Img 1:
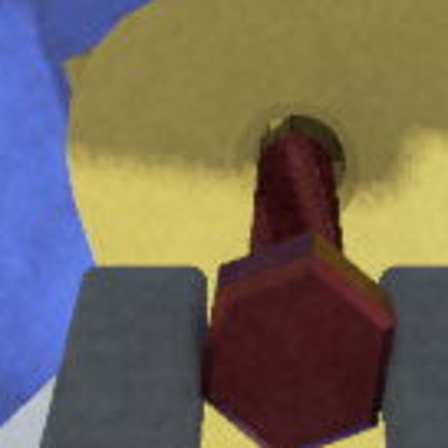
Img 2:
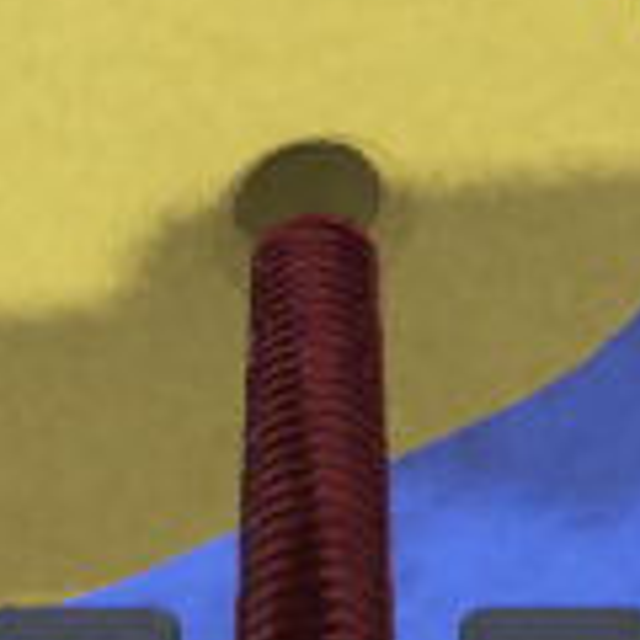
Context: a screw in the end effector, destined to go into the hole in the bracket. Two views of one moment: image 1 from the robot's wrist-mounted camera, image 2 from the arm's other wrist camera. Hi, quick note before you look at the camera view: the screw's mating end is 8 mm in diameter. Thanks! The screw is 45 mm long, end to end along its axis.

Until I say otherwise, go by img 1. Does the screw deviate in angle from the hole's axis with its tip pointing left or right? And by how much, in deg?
left, 13°
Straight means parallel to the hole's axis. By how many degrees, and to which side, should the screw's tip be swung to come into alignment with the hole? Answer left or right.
13 degrees, right
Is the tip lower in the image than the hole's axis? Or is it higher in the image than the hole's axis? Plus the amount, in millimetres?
0 mm
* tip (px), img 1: (295, 172)
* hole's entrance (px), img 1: (296, 166)
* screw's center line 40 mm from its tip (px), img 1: (296, 332)
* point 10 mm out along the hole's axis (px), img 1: (272, 195)
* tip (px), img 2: (315, 262)
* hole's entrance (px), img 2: (314, 221)
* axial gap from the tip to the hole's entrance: 3 mm
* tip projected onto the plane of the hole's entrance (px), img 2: (303, 228)
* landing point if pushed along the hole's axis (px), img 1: (303, 162)
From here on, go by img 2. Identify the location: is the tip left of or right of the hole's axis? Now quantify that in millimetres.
left, 1 mm
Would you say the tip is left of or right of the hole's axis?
left
